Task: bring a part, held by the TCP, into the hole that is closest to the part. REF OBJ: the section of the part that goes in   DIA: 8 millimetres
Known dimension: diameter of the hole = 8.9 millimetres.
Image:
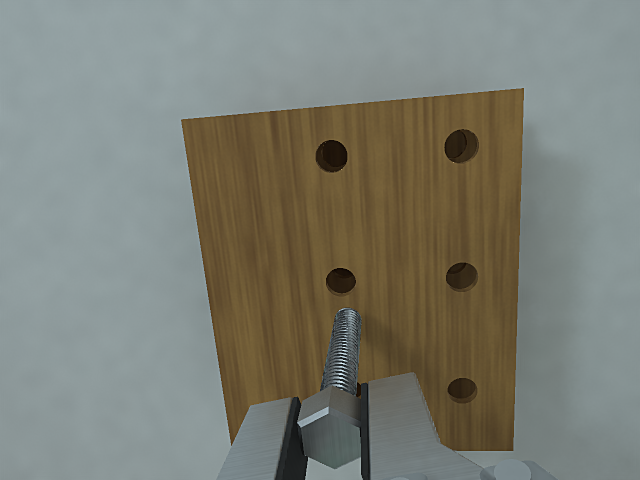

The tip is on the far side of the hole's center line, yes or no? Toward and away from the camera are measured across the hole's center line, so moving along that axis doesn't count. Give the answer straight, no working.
yes

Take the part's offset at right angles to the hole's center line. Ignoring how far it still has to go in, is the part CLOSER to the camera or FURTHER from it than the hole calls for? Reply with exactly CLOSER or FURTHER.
FURTHER

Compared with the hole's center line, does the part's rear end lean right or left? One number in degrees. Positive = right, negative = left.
0

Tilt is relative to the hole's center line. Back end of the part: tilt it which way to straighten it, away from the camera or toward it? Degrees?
Toward the camera, 3°

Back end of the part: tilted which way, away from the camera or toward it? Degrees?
Away from the camera, 3°

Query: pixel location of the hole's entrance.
[340, 282]

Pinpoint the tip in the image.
[348, 319]

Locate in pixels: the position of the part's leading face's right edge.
[361, 321]

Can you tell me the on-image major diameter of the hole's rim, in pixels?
30

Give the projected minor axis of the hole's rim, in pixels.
28

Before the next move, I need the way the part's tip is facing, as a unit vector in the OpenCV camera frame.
[0.12, -0.31, 0.94]

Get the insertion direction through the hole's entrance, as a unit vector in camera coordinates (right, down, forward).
[0.11, -0.26, 0.96]

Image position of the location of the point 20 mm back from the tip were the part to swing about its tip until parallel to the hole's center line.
[343, 353]

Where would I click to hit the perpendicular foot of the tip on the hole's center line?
[339, 288]

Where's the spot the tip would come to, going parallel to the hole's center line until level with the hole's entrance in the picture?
[349, 311]

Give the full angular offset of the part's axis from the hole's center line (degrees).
3
